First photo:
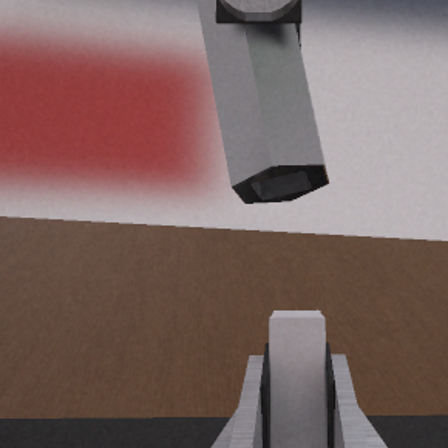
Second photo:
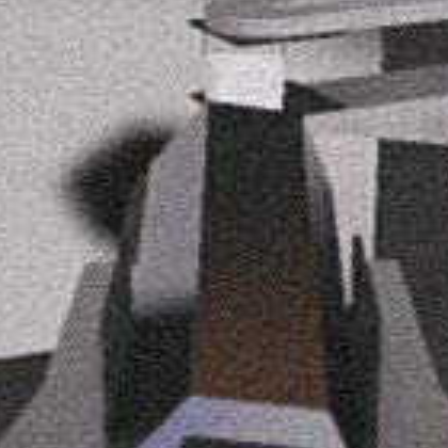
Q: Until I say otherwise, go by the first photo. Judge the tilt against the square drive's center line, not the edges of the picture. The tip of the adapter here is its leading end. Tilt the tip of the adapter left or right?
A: Left

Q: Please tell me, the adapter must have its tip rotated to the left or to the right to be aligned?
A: To the left.

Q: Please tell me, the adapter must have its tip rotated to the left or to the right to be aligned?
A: To the left.

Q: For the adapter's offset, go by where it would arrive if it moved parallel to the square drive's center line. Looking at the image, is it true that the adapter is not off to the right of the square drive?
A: Yes

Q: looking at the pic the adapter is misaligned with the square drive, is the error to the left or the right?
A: to the left
